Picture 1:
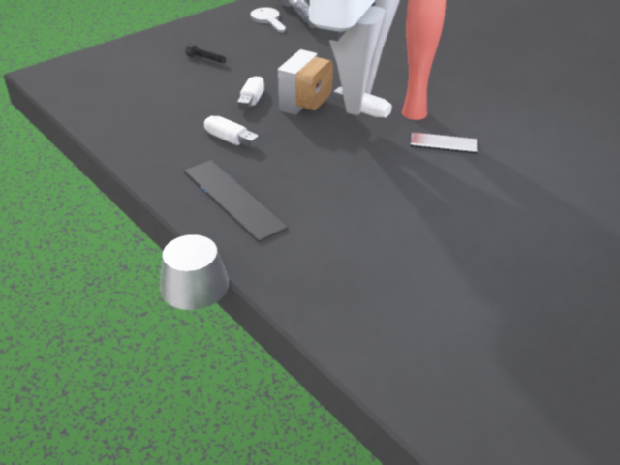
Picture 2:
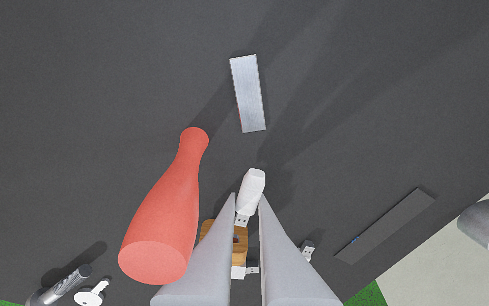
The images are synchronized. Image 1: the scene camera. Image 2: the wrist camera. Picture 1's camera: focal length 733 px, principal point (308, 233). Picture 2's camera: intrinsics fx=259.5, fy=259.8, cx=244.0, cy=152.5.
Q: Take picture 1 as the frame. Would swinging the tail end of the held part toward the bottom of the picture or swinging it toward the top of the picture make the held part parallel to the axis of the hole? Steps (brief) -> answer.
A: Tip at (336, 93)
30 mm back along its center line: (372, 105)
If it were straight, that would be at (375, 103)
The difference has a component of 2.8 px toward the bottom of the picture
At about 1.46 px/mm, that's 2.8 / 1.46 = 1.9 mm
Its tail end leans asin(1.9 / 30) = 4° that way, so its tip points toward the top of the picture
Answer: up
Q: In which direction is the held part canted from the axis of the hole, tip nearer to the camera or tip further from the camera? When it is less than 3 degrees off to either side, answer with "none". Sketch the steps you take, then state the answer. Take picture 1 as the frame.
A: Tip at (336, 93)
30 mm back along its center line: (372, 105)
If it were straight, that would be at (375, 103)
The difference has a component of 1.5 px nearer to the camera
At about 0.46 px/mm, that's 1.5 / 0.46 = 3.3 mm
Its tail end leans asin(3.3 / 30) = 6° that way, so its tip points further from the camera
Answer: further
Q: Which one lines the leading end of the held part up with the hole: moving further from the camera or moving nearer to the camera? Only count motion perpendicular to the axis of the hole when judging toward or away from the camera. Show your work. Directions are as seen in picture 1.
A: Picture 1: tip at (336, 93), hole at (318, 86)
Picture 2: tip at (240, 222), hole at (233, 238)
Let g be the gap along the axis, d the offset away from picture 1's camera, and s the offset downward in picture 1
s ≈ 1.3 mm
In picture 1 it looks 13.8 mm out along the axis: 0.92 g + 0.39 d = 13.8
In picture 2 it looks 2.8 mm across the axis (right is positive): -0.9 d + 0.44 s = 2.8
Solving: g = 16.0 mm, d = -2.5 mm
Answer: further
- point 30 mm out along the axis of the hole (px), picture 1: (356, 96)
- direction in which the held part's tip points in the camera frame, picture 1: [-0.82, -0.37, 0.43]
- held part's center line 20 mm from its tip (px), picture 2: (247, 200)
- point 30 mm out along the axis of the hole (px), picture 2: (238, 206)
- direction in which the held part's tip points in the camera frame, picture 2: [-0.25, 0.84, 0.48]
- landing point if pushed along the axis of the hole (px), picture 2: (237, 238)
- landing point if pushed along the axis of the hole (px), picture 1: (316, 88)
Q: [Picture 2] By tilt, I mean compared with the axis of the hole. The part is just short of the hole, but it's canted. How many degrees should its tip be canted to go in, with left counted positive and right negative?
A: -7°
